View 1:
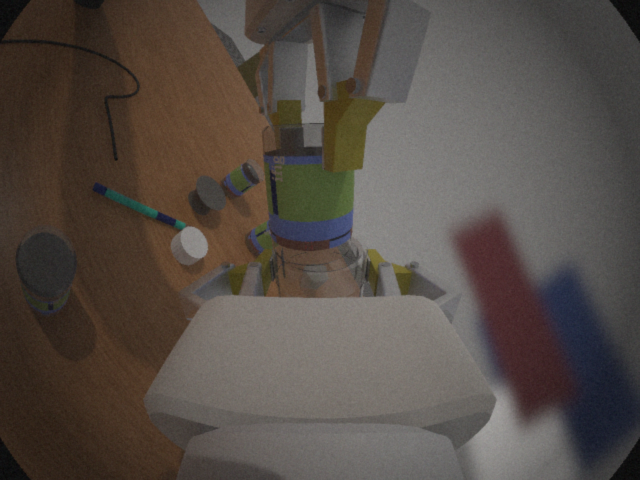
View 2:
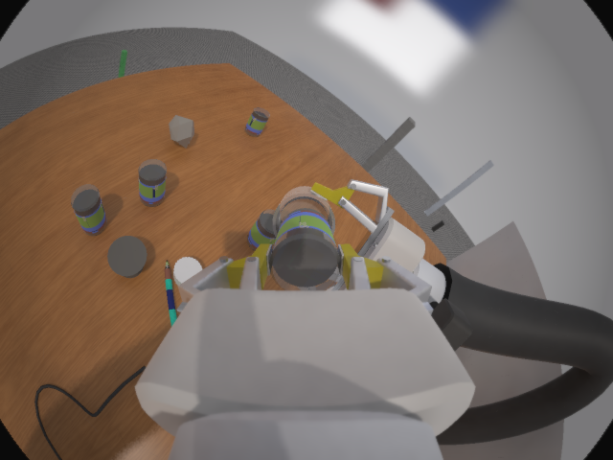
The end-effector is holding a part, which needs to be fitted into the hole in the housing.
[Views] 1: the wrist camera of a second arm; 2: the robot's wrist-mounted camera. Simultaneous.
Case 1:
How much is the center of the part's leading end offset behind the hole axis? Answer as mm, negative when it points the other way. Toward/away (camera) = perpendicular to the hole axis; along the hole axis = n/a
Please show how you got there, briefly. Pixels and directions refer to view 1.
View 1: leading end at (312, 246), hole at (320, 247)
View 2: leading end at (305, 232), hole at (303, 224)
Let g be the gap along the axis, d the offset away from view 1's camera, and s the offset to the right in view 1
s ≈ -4.0 mm
In view 1 it looks 0.5 mm out along the axis: 0.88 g + 0.48 d + 0.01 s = 0.5
In view 2 it looks 1.3 mm across the axis (right is positive): -0.9 d + 0.45 s = 1.3
Solving: g = 2.5 mm, d = -3.4 mm
Answer: -3.4

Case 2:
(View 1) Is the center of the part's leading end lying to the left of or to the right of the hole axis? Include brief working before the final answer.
Leading end at (312, 246), hole at (320, 247)
Gap along the axis ≈ 2.4 mm
Pushed straight in, it lands at (312, 250)
Its miss has a component of 7.7 px to the left
Scale that way ≈ 1.92 px/mm
Offset = 7.7 / 1.92 = 4.0 mm
Answer: Left

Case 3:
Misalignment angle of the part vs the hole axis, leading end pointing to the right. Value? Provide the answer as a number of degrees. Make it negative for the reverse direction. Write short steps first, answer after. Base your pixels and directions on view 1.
Leading end at (312, 246)
50 mm back along its center line: (308, 145)
If it were straight, that would be at (310, 145)
The difference has a component of 2.1 px to the left
At about 2.29 px/mm, that's 2.1 / 2.29 = 0.9 mm
Its rear end leans asin(0.9 / 50) = 1° that way, so its leading end points to the right
Answer: 1
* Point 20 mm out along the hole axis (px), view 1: (320, 211)
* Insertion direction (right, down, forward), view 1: [0.00, 0.89, 0.45]
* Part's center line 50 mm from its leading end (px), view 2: (305, 260)
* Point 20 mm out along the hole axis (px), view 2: (303, 232)
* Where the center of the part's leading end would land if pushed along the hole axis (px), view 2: (305, 231)
